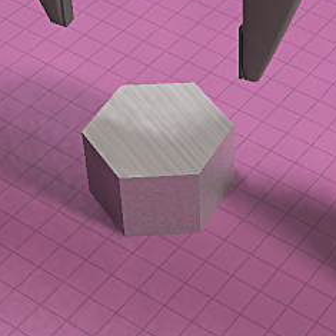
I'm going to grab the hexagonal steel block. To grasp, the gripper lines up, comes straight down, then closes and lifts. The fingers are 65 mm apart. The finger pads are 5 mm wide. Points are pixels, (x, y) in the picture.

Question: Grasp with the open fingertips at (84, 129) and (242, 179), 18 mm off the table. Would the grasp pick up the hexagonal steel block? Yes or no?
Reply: Yes
